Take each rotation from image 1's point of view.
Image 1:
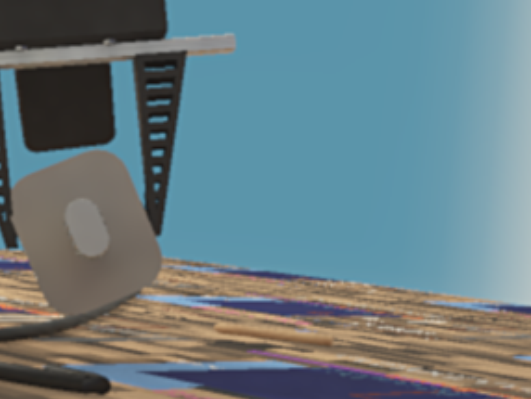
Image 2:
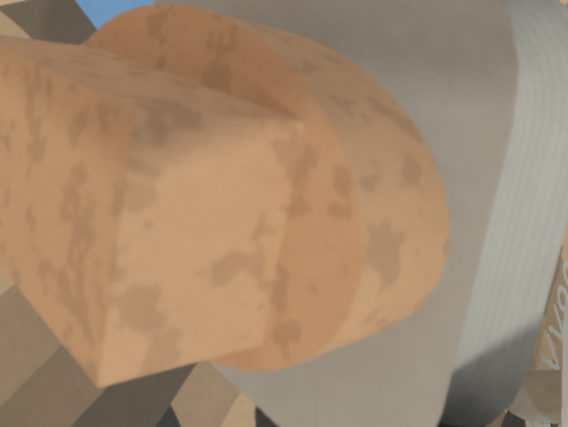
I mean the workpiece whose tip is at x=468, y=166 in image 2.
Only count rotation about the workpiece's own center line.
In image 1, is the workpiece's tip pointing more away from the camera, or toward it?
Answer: Toward
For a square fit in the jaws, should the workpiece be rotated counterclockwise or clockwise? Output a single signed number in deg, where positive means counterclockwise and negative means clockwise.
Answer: -17
